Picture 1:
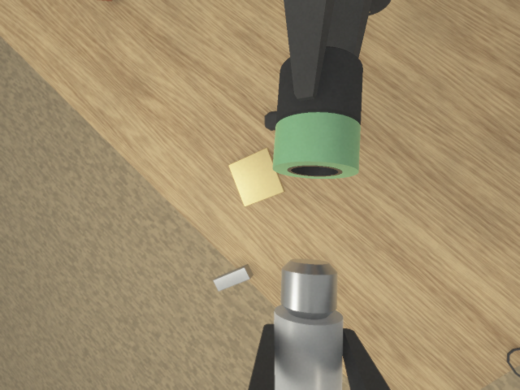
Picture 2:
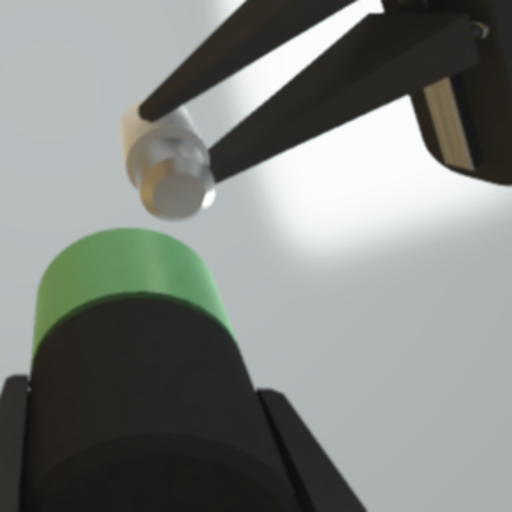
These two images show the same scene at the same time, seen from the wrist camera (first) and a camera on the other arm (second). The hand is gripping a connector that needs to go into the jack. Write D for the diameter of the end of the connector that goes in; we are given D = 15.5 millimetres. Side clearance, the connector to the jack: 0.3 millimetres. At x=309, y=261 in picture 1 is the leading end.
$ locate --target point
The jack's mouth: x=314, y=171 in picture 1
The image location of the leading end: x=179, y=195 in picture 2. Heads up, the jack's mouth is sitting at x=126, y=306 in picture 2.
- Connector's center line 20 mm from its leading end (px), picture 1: x=307, y=335
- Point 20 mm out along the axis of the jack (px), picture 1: x=310, y=229
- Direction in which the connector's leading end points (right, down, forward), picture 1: [0.05, -0.99, 0.11]
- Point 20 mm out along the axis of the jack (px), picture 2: x=116, y=236
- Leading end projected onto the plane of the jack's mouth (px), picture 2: x=212, y=285
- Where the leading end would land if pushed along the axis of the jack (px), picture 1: x=315, y=162
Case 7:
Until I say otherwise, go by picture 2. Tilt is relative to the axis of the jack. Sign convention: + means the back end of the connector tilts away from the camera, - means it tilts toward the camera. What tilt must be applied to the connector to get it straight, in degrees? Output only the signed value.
+2
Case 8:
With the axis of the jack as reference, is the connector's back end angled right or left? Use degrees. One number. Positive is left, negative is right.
0
